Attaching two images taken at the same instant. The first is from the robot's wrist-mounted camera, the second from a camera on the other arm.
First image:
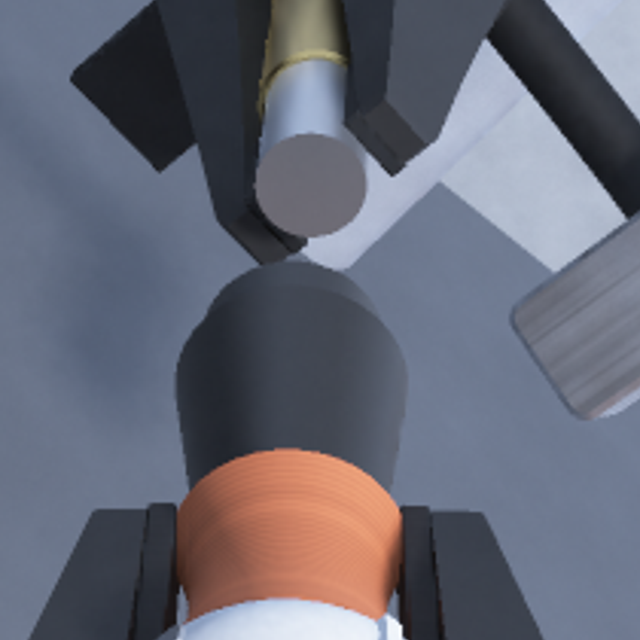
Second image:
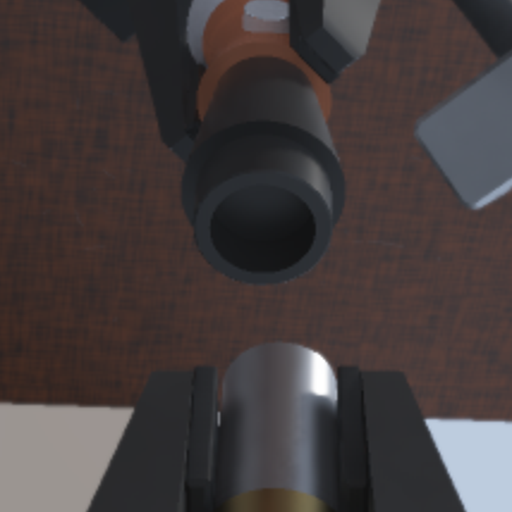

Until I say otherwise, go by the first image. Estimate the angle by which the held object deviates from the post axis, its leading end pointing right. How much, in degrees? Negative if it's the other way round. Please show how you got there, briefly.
Leading end at x=292, y=340
30 mm back along its center line: x=289, y=523
If it were straight, that would be at x=279, y=504
The difference has a component of 11.0 px right
At about 12.12 px/mm, that's 11.0 / 12.12 = 0.9 mm
Its tail end leans asin(0.9 / 30) = 2° that way, so its leading end points left
So: -2

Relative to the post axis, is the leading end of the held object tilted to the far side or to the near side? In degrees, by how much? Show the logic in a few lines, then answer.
If it were straight, the held object would be seen about 27° from end-on
It's seen about 30° from end-on
Its tail end leans 30 - 27 = 3° to the far side, so its leading end points to the near side
So: 3° to the near side

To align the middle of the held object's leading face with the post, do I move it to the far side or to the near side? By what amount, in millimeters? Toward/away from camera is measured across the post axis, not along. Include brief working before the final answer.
The first image: leading end at x=292, y=340, post at x=310, y=185
The second image: leading end at x=262, y=229, post at x=279, y=389
Let g be the gap along the axis, d the offset away from the first image's camera, and s the offset to the right in the first image
s ≈ -0.7 mm
In the first image it looks 14.9 mm out along the axis: 0.38 g + 0.93 d = 14.9
In the second image it looks 20.0 mm out along the axis: 0.59 g + 0.56 d + 0.59 s = 20.0
Solving: g = 31.7 mm, d = 3.1 mm
So: 3.1 mm to the near side

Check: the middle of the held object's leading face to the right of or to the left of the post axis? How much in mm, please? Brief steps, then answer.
Leading end at x=292, y=340, post at x=310, y=185
Gap along the axis ≈ 31.9 mm
Pushed straight on, it lands at x=302, y=210
Its miss has a component of 6.1 px left
Scale that way ≈ 9.06 px/mm
Offset = 6.1 / 9.06 = 0.7 mm
So: 0.7 mm left
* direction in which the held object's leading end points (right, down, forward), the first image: [0.02, -0.53, 0.85]
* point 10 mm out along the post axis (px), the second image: x=281, y=337
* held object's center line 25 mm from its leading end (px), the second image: x=263, y=131
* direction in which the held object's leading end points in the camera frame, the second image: [0.00, 0.58, -0.81]
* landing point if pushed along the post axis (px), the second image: x=255, y=376

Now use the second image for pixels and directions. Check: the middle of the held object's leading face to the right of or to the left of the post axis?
left

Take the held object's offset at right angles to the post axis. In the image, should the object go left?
No
